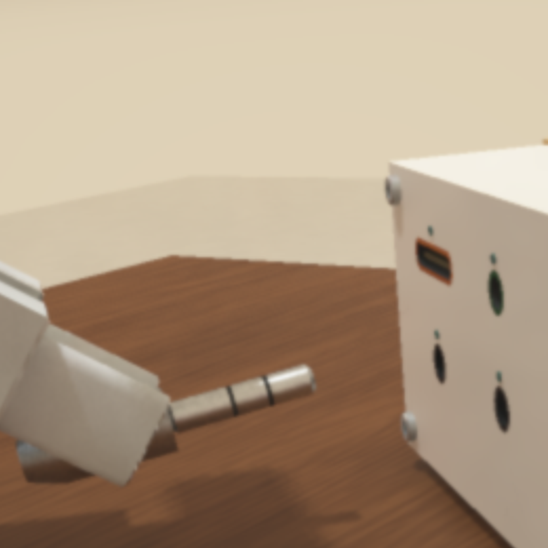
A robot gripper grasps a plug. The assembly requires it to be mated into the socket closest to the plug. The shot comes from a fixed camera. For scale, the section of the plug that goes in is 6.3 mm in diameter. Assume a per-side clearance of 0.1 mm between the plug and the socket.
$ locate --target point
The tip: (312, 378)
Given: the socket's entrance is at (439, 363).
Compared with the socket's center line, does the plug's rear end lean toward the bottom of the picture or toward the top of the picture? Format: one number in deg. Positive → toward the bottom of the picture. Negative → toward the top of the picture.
8
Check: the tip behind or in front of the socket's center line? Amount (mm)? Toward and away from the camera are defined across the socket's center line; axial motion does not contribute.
1.0 mm in front
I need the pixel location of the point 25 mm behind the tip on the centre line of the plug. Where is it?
(193, 412)
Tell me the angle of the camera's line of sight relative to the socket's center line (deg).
74
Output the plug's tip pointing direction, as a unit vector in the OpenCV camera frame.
[0.95, -0.28, 0.13]
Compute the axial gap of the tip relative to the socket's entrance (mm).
27.0
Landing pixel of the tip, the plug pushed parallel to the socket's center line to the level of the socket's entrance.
(440, 361)
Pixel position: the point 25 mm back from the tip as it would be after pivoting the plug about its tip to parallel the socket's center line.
(190, 394)
